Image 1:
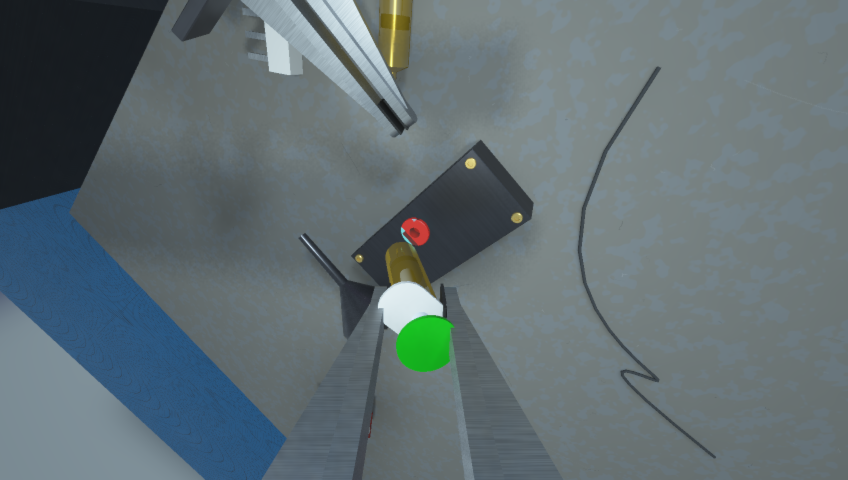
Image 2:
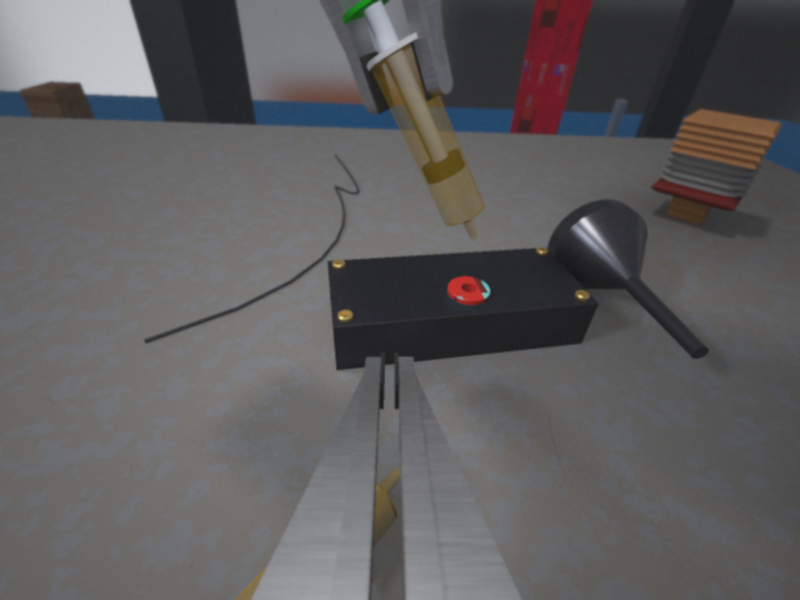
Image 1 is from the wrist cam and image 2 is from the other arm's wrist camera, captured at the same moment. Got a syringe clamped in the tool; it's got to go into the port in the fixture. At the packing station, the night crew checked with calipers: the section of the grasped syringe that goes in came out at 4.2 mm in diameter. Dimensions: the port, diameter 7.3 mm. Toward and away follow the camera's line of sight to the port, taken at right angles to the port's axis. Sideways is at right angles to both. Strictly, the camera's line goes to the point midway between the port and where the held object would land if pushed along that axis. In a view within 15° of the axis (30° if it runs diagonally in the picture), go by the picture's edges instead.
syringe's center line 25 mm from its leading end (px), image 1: (404, 266)

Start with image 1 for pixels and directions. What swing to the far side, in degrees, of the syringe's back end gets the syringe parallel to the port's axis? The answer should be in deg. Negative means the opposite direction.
26

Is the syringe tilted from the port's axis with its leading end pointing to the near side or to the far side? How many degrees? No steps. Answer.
26° to the far side

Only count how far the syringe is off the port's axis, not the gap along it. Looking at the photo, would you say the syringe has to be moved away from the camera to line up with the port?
Yes

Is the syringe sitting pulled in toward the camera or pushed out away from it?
Pulled in toward the camera, 2 mm.
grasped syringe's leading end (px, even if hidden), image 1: (399, 249)
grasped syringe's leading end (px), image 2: (474, 237)
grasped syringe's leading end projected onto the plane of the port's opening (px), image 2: (465, 289)
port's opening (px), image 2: (469, 287)
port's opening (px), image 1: (414, 232)
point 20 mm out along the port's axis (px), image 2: (476, 249)
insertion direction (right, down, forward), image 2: [-0.04, 0.80, 0.60]
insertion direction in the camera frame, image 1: [0.33, -0.45, 0.83]
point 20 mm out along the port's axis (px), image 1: (402, 247)
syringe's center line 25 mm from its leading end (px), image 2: (450, 183)
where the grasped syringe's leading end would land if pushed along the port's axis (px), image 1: (415, 230)
